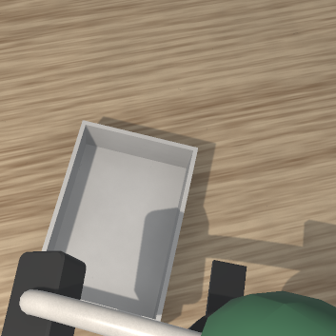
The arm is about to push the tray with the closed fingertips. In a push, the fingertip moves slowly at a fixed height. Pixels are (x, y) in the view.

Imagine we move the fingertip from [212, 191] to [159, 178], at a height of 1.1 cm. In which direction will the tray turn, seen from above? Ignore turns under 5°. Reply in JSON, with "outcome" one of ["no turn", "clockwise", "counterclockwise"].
{"outcome": "counterclockwise"}
